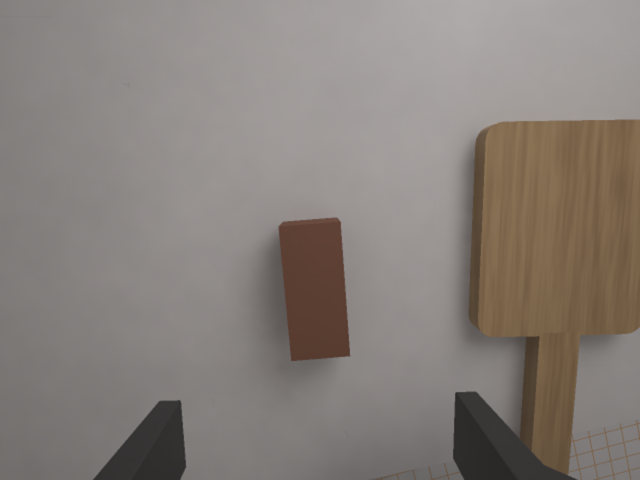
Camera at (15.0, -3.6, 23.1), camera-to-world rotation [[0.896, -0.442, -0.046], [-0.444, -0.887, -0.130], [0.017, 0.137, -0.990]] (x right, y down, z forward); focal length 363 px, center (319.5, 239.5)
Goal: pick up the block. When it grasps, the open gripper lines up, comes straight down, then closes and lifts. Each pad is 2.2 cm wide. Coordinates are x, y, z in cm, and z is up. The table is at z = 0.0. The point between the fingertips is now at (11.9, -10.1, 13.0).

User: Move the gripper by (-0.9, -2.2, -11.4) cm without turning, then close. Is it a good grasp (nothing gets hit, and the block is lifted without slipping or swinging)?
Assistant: Yes.
